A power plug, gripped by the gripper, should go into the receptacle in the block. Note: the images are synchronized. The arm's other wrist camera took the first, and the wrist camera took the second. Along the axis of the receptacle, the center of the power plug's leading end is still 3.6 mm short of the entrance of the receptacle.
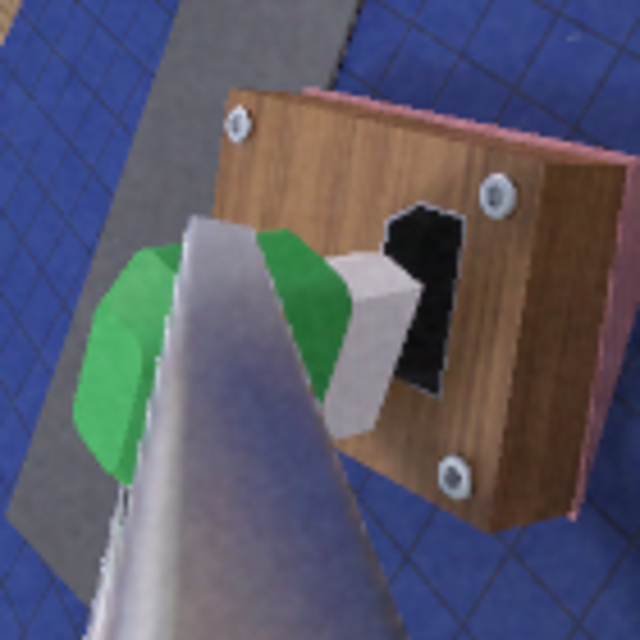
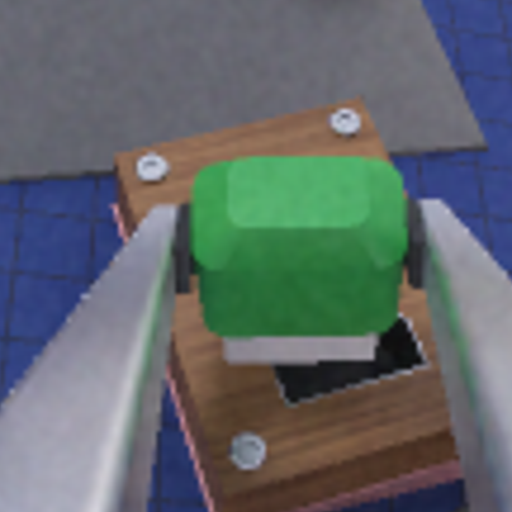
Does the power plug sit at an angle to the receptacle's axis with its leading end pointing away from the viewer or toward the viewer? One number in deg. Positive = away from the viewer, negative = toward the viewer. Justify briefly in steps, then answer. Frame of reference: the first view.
Leading end at [367, 330]
30 mm back along its center line: [190, 369]
If it were straight, that would be at [191, 345]
The difference has a component of 3.8 px away from the viewer
At about 4.62 px/mm, that's 3.8 / 4.62 = 0.8 mm
Its back end leans asin(0.8 / 30) = 2° that way, so its leading end points toward the viewer
Answer: -2

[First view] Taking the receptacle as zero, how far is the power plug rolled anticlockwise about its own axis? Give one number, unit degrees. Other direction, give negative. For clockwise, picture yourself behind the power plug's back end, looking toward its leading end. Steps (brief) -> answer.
Across its leading end, its midline runs from [344, 398] to [391, 258]
Matched to the receptacle, that would run from [361, 411] to [372, 248]
So it's rolled about 18° clockwise
Answer: -18

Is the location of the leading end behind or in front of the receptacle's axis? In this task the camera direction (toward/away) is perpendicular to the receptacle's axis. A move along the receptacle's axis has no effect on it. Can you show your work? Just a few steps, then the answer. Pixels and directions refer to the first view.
The first view: leading end at [367, 330], receptacle at [414, 293]
The second view: leading end at [299, 324], receptacle at [342, 347]
Let g be the gap along the axis, d the offset away from the first view's camera, and s the offset downward in the first view
s ≈ 4.6 mm
In the first view it looks 7.0 mm out along the axis: 0.7 g + 0.71 d - 0.01 s = 7.0
In the second view it looks -7.8 mm across the axis (right is positive): -0.8 d - 0.6 s = -7.8
Solving: g = 3.7 mm, d = 6.3 mm
Answer: behind

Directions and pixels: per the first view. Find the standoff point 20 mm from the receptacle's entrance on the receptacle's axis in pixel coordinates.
[304, 300]

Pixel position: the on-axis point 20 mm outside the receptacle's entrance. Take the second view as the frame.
[358, 288]

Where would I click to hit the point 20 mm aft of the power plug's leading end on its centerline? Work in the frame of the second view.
[299, 267]

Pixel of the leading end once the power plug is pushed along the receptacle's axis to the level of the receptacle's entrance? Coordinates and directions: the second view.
[297, 334]

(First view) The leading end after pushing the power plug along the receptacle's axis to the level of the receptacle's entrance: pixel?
[385, 329]

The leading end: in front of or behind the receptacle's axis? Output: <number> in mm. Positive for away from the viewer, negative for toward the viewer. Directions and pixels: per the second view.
0.5

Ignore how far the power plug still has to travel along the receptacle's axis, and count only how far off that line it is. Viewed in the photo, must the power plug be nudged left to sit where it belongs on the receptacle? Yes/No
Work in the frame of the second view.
No

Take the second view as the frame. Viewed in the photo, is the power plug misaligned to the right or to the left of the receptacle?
Left
